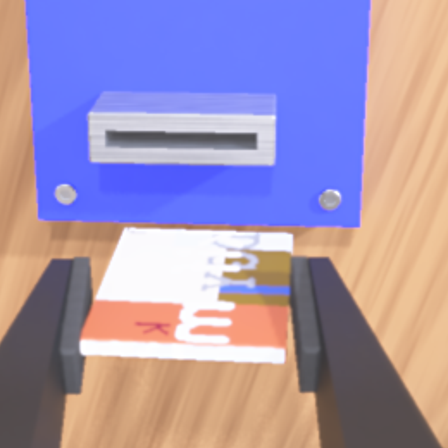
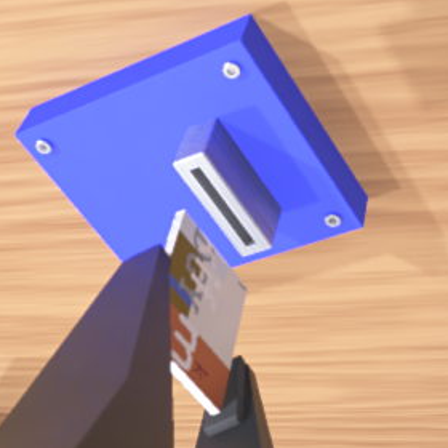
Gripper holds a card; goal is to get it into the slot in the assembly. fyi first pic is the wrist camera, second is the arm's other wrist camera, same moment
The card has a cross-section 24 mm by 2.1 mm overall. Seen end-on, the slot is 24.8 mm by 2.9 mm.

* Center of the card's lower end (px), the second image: (213, 250)
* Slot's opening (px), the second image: (223, 207)
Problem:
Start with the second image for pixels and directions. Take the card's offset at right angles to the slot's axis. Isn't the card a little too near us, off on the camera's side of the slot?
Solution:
Yes
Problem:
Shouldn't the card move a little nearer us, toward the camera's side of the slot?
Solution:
No
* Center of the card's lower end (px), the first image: (208, 237)
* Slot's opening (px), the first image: (181, 140)
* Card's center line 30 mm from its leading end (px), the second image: (182, 366)
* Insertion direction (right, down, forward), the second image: [0.15, -0.62, 0.77]
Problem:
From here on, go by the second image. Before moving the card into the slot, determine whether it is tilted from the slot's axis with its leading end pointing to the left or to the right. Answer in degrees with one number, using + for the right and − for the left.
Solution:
-2
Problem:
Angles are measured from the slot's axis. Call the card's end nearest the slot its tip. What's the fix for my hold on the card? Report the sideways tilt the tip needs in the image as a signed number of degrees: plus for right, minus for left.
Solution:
2°
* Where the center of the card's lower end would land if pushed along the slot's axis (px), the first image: (217, 183)
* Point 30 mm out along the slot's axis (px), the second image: (191, 303)
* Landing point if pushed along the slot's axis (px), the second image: (236, 179)
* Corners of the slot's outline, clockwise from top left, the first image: (104, 130), (257, 132), (257, 150), (105, 147)
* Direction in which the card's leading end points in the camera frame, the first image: [0.10, -0.36, 0.93]
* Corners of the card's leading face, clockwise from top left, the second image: (176, 212), (185, 208), (247, 287), (239, 290)
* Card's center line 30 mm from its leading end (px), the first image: (183, 342)
